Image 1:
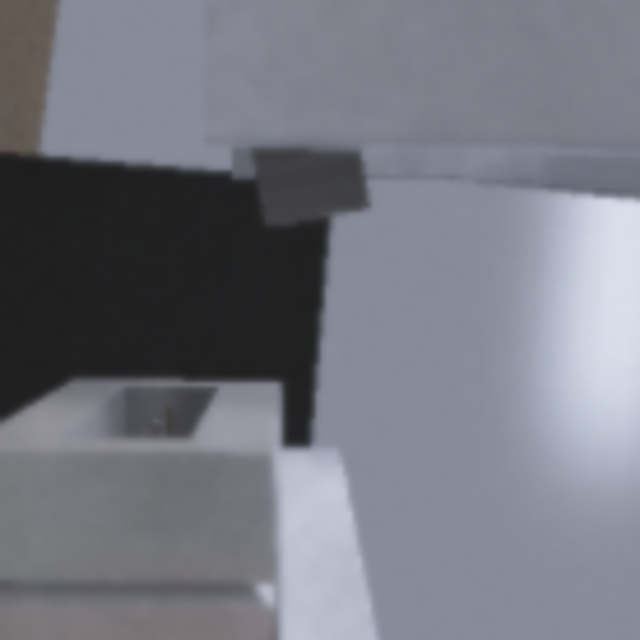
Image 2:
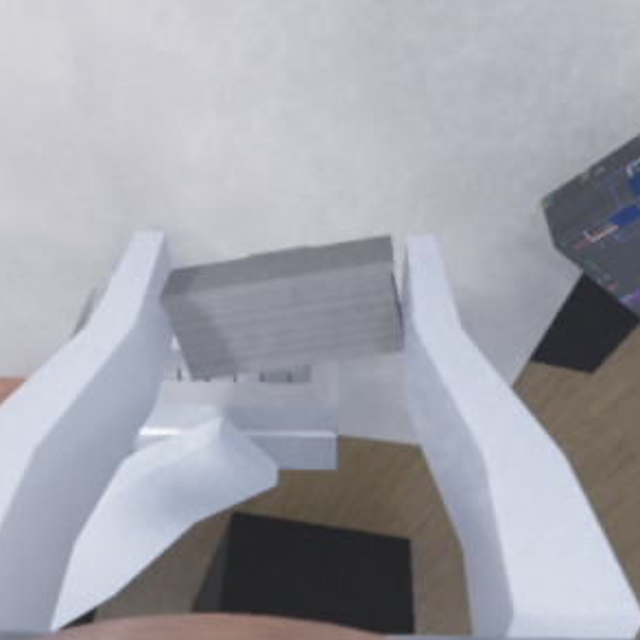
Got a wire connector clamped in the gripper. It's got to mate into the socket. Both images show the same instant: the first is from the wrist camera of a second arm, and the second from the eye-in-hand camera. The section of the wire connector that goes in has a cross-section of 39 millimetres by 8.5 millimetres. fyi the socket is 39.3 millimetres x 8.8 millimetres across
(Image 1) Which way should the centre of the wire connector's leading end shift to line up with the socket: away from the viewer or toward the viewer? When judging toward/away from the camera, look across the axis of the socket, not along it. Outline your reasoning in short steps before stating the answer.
Image 1: leading end at [310, 179], socket at [152, 408]
Image 2: leading end at [299, 352], socket at [219, 365]
Let g be the gap along the axis, d the offset away from image 1's camera, and s the offset to the right in image 1
s ≈ 13.5 mm
In image 1 it looks 21.2 mm out along the axis: 0.99 g + 0.11 d - 0.01 s = 21.2
In image 2 it looks 14.5 mm across the axis (right is positive): 0.98 d - 0.22 s = 14.5
Solving: g = 19.6 mm, d = 17.8 mm
Answer: Toward
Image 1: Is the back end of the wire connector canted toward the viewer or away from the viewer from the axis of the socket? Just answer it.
Toward
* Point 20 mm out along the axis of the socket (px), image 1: [153, 161]
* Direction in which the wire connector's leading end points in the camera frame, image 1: [0.18, 0.95, 0.27]
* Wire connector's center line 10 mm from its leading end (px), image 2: [286, 307]
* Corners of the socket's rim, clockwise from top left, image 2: [133, 348], [311, 350], [310, 383], [122, 380]
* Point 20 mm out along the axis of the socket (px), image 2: [209, 298]
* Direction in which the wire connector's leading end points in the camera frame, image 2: [0.20, 0.89, 0.42]
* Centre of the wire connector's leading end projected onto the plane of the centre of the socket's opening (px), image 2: [301, 417]
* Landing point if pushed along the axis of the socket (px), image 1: [308, 388]
